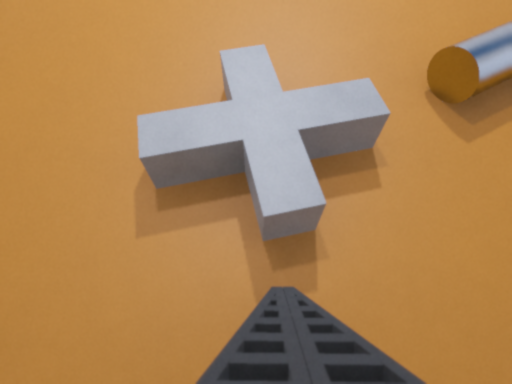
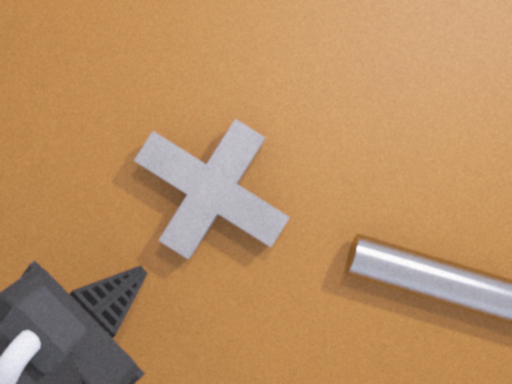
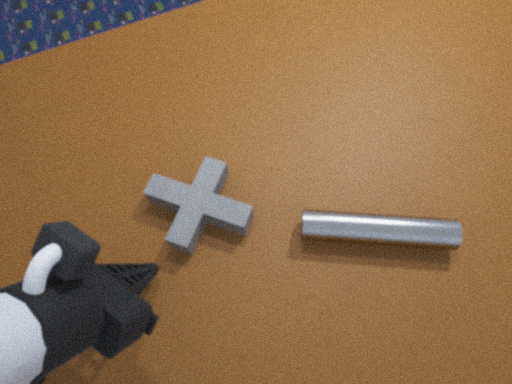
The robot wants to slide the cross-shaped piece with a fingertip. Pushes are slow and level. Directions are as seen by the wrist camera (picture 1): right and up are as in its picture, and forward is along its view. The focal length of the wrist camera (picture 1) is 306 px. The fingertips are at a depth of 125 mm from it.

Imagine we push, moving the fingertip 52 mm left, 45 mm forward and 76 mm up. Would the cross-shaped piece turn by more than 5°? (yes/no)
yes

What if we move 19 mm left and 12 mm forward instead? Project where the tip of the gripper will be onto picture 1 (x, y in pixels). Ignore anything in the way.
[237, 285]

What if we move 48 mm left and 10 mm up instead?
[164, 270]

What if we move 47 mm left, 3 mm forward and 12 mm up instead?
[169, 264]

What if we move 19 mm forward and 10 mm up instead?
[278, 260]
